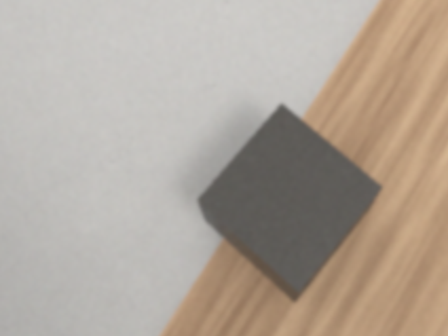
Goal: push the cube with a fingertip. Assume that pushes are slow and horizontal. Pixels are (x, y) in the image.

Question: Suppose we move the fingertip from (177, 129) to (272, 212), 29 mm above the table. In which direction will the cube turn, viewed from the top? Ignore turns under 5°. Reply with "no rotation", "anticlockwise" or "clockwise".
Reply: anticlockwise
